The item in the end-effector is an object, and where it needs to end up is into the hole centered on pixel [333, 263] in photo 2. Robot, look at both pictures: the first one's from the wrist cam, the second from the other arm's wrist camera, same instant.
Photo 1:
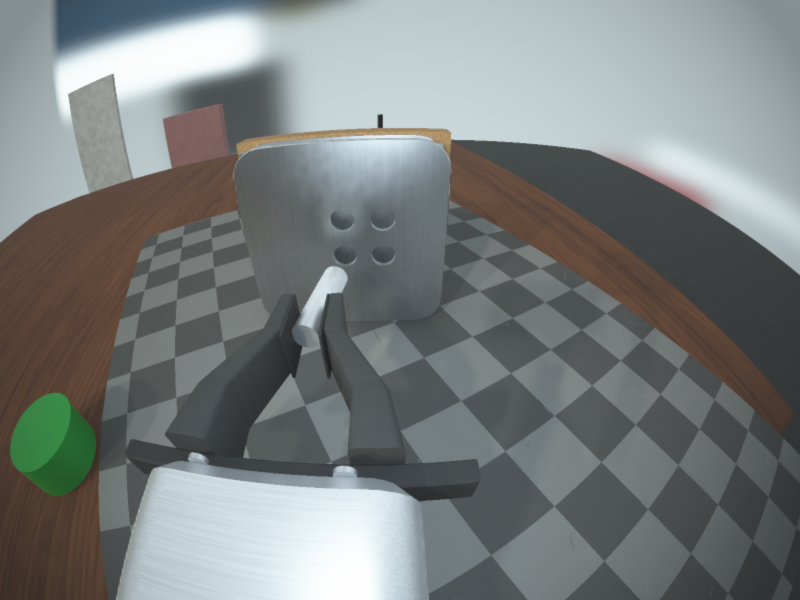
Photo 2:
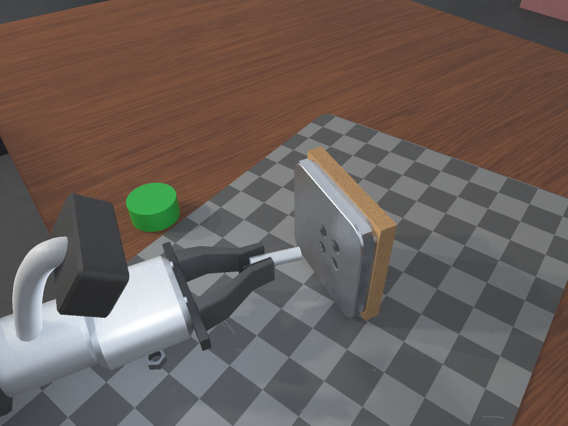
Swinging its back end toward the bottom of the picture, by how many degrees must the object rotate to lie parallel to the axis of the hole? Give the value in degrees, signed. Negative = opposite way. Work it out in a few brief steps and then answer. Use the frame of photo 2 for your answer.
Tip at [299, 253]
20 mm back along its center line: [273, 258]
If it were straight, that would be at [275, 262]
The difference has a component of 3.8 px toward the top of the picture
At about 1.37 px/mm, that's 3.8 / 1.37 = 2.8 mm
Its back end leans asin(2.8 / 20) = 8° that way, so its tip points toward the bottom of the picture
=> 8

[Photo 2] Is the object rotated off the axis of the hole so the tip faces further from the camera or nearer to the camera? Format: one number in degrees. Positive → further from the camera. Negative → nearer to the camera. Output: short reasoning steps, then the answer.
If it were straight, the object would be seen about 72° from end-on
It's seen about 78° from end-on
Its back end leans 78 - 72 = 6° further from the camera, so its tip points nearer to the camera
=> -6

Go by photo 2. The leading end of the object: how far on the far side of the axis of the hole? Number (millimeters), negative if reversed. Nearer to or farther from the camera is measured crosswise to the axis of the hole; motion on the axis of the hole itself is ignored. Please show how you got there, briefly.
Photo 2: tip at [299, 253], hole at [333, 263]
Photo 1: tip at [335, 276], hole at [383, 255]
Let g be the gap along the axis, d the offset away from photo 2's camera, and s the offset downward in photo 2
s ≈ -15.8 mm
In photo 2 it looks 20.5 mm out along the axis: 0.93 g + 0.37 d + 0.01 s = 20.5
In photo 1 it looks -19.9 mm across the axis (right is positive): -0.59 d + 0.8 s = -19.9
Solving: g = 17.3 mm, d = 12.3 mm
=> 12.3
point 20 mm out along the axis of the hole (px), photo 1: [383, 279]
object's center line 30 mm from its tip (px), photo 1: [312, 322]
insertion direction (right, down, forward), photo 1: [-0.04, -0.60, 0.80]
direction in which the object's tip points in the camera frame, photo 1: [0.13, -0.59, 0.80]
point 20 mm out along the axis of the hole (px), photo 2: [309, 273]
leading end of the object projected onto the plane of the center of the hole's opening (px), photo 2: [320, 245]
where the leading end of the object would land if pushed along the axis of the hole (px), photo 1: [340, 256]

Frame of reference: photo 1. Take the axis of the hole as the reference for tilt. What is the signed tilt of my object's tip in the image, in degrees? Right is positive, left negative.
10°

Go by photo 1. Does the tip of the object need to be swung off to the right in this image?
No.
